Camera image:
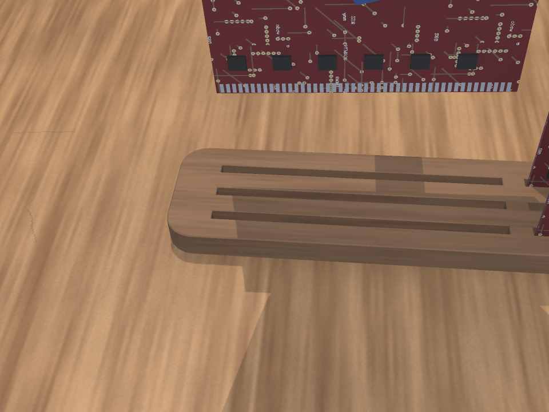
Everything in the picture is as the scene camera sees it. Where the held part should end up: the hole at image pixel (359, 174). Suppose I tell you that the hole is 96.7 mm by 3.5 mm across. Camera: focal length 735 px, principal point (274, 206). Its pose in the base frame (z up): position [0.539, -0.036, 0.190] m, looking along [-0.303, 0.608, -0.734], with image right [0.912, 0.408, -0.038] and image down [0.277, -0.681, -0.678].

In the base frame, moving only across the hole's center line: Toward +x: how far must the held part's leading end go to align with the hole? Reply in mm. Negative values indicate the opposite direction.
1.9
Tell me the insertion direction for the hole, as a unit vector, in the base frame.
[0.00, 0.00, -1.00]
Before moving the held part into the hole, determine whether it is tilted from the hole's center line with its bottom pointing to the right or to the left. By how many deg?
right, 1°
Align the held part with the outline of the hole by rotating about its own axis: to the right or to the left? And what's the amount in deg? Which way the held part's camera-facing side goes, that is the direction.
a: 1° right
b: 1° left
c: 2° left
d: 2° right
c
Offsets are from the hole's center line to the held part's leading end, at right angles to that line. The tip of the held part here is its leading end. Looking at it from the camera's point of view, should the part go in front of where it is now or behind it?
front
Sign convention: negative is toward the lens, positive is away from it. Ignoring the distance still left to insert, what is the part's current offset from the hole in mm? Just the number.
5.3
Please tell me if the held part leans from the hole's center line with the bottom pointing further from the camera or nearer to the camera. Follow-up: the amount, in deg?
further, 2°
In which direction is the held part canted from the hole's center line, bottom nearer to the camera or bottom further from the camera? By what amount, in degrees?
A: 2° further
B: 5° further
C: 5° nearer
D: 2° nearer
A
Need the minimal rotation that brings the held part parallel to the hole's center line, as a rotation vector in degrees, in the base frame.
[-2, 1, 0]
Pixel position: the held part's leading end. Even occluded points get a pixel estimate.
(363, 91)
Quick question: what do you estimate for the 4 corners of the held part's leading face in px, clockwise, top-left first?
(224, 90), (508, 89), (509, 92), (224, 93)
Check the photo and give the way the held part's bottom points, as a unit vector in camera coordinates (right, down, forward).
[0.07, 0.66, 0.75]
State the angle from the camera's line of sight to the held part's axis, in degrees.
50°
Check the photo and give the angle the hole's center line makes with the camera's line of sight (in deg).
45°
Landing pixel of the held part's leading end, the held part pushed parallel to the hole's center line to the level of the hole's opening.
(359, 163)
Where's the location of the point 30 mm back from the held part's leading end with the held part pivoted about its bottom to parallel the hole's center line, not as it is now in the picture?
(369, 9)
